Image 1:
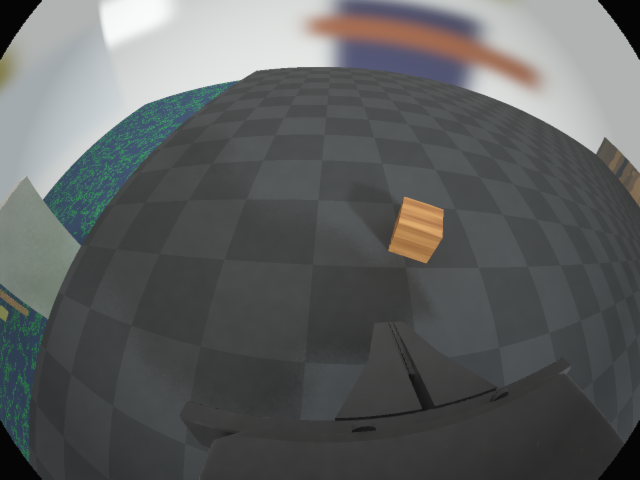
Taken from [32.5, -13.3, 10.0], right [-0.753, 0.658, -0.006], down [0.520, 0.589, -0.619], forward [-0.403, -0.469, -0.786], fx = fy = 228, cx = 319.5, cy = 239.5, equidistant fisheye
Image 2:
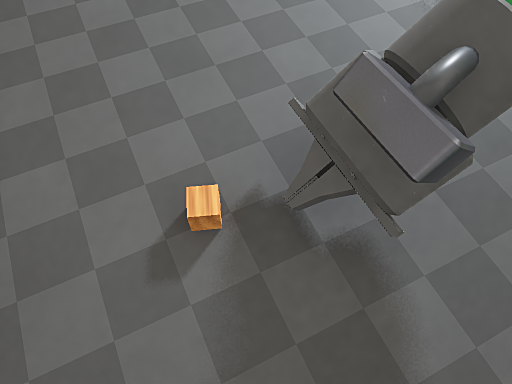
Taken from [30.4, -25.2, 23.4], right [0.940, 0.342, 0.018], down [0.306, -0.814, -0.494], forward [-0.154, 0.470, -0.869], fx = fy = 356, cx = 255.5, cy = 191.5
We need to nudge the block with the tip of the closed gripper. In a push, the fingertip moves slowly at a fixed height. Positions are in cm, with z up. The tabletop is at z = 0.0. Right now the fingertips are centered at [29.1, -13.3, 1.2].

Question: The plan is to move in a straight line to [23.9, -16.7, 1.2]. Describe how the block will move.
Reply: It slides, and turns clockwise by about 45° (seen from above).
